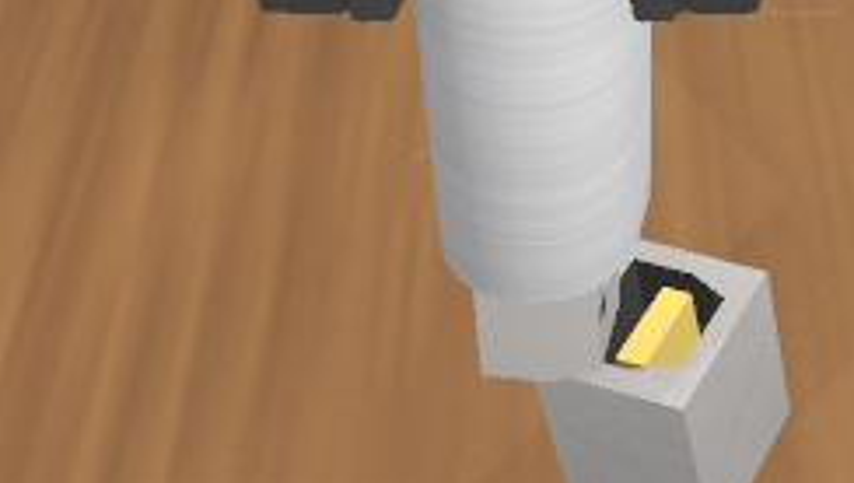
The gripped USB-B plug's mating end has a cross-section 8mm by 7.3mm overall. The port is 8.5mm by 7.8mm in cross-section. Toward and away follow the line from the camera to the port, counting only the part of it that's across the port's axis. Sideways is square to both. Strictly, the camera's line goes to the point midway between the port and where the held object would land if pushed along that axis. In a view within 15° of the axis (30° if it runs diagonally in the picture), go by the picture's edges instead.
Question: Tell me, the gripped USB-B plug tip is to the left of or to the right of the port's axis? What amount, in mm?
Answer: 6.2 mm left
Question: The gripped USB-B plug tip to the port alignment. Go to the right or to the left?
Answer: Right
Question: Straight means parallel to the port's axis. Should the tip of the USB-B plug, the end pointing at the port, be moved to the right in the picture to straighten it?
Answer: Yes
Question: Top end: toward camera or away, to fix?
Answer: away
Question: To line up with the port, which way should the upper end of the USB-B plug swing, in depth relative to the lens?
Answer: Away from the lens
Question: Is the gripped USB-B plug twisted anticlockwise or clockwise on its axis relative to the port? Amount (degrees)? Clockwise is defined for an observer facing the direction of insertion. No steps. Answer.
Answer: 18 deg anticlockwise
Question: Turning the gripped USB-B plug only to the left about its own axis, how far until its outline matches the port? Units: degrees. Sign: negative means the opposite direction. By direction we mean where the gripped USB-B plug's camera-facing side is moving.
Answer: 18
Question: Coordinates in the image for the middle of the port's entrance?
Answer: (652, 317)
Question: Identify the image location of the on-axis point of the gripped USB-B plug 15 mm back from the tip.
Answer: (547, 182)
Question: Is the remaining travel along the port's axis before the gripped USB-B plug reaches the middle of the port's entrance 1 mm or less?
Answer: Yes
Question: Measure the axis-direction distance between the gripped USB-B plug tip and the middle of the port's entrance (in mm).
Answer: 0.8
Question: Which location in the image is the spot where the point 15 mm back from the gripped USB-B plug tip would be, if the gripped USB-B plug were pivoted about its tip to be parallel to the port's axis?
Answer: (510, 172)
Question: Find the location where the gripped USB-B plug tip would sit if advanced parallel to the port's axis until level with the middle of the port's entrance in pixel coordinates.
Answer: (557, 339)
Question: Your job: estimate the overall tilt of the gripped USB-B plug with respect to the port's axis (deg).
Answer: 10
